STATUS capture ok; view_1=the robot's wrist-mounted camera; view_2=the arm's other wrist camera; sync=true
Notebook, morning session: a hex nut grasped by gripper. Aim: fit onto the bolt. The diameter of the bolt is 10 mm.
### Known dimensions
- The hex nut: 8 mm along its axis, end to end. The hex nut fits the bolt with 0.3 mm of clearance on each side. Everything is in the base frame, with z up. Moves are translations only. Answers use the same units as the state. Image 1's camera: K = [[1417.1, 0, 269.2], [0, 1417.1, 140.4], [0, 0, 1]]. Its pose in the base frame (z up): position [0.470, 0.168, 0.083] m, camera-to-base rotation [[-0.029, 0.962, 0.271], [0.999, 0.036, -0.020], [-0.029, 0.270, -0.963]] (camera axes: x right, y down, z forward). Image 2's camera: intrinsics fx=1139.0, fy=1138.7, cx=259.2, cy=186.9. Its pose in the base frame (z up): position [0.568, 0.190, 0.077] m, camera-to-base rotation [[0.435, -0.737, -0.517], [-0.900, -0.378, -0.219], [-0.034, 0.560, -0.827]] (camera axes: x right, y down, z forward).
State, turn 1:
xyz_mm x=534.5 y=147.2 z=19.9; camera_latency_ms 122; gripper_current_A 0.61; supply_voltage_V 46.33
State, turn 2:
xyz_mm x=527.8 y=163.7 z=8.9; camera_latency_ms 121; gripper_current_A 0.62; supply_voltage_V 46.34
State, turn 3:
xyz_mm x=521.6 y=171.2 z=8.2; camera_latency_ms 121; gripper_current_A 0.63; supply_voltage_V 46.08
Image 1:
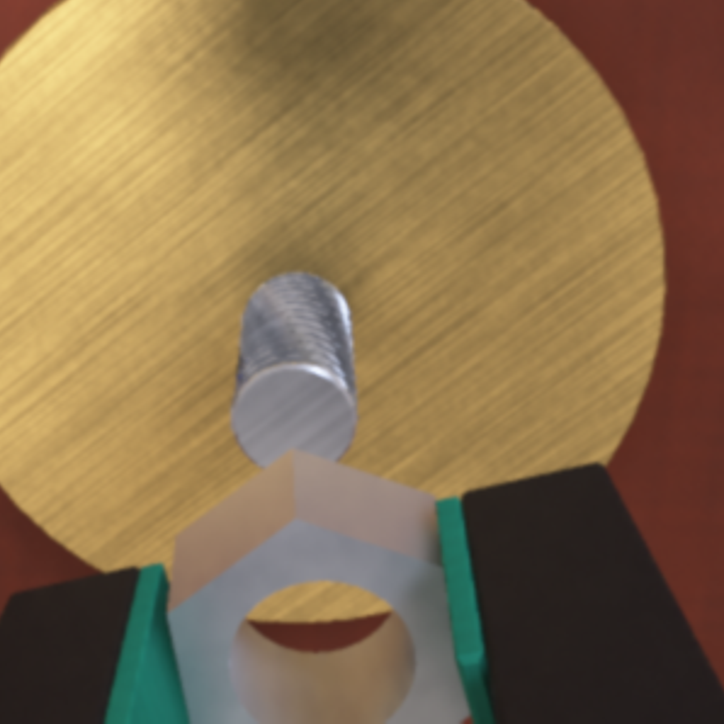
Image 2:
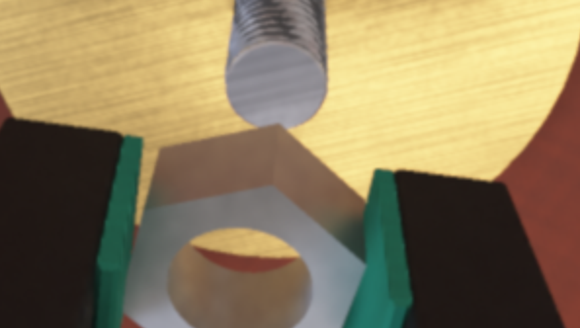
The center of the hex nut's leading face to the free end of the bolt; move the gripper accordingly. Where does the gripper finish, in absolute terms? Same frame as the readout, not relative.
x=522.0 y=169.5 z=-13.4

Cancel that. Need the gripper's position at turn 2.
x=527.8 y=163.7 z=8.9
